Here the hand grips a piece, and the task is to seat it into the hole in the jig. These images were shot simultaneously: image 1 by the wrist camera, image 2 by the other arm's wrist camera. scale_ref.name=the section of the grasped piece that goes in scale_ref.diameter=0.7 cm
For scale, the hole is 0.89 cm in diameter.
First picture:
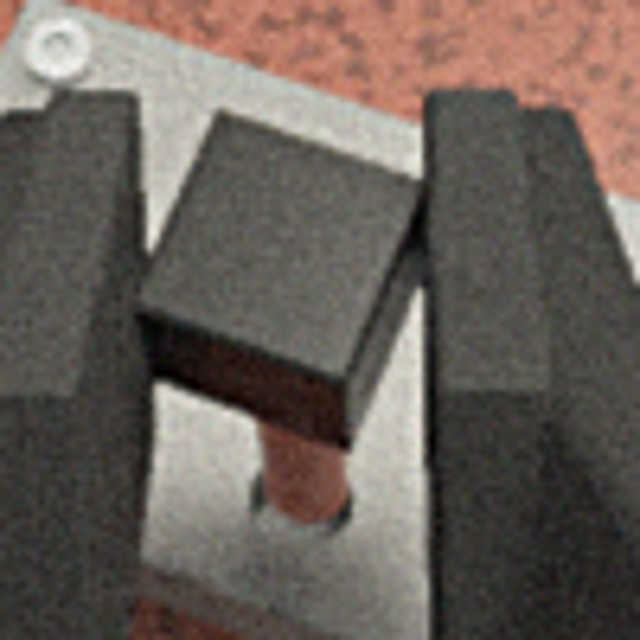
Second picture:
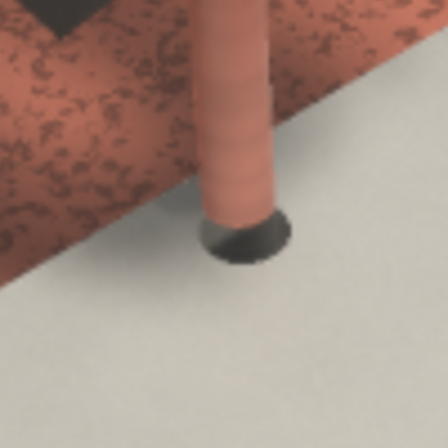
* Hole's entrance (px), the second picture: [244, 231]
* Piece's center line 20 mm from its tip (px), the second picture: [228, 39]
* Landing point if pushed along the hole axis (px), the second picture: [240, 236]
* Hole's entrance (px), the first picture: [300, 498]
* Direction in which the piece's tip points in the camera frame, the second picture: [0.04, 0.66, 0.75]
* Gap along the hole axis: 4.6 mm
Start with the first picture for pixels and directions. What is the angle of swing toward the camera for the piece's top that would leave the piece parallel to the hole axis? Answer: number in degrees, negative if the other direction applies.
0
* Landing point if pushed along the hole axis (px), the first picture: [309, 499]
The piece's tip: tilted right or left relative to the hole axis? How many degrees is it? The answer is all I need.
0°
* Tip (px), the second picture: [238, 201]
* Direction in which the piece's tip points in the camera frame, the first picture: [-0.02, 0.34, 0.94]
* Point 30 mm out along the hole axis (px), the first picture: [286, 378]
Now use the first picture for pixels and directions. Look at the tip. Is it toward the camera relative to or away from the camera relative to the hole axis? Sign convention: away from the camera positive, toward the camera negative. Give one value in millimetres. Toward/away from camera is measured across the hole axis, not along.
-0.1
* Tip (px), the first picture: [307, 482]
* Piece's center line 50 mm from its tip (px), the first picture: [281, 249]
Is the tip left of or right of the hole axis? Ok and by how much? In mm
Right, 0.7 mm
